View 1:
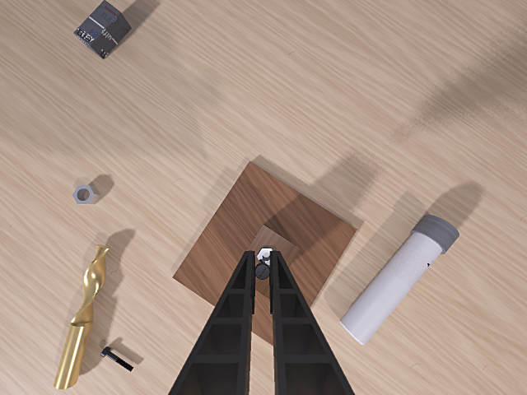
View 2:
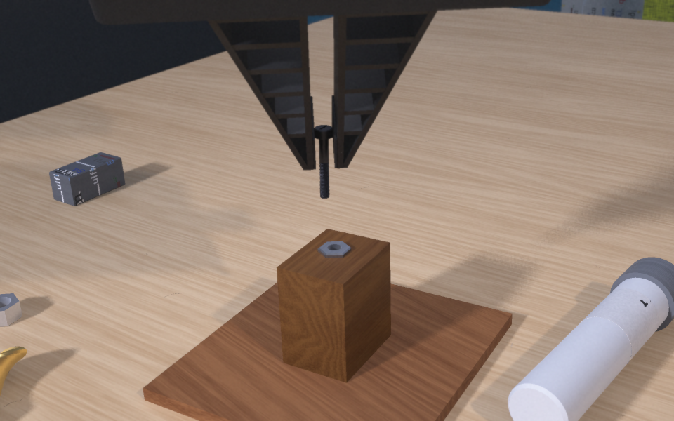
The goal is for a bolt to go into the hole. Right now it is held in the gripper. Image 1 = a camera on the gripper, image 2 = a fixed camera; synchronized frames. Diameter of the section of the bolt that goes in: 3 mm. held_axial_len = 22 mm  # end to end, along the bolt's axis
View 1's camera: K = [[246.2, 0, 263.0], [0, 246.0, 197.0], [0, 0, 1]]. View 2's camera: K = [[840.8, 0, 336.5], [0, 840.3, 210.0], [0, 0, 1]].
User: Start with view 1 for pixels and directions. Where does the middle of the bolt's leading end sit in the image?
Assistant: (261, 262)

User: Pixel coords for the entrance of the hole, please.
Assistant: (266, 256)

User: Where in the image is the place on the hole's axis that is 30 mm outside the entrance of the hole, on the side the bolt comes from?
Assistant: (267, 267)

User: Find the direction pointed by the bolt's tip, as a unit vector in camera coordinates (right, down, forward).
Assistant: [-0.02, 0.10, 0.99]

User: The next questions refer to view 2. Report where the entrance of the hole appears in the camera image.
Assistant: (334, 247)

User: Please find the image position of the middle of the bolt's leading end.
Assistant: (324, 196)

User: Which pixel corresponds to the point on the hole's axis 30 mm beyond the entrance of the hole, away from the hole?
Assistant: (331, 158)

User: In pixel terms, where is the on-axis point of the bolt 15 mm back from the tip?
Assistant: (323, 151)

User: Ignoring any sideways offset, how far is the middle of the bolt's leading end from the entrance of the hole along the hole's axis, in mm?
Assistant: 17.5 mm

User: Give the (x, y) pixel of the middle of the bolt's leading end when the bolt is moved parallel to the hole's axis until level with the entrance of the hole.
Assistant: (327, 247)

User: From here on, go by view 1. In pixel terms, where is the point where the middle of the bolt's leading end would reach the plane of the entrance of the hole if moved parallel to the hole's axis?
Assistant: (261, 256)
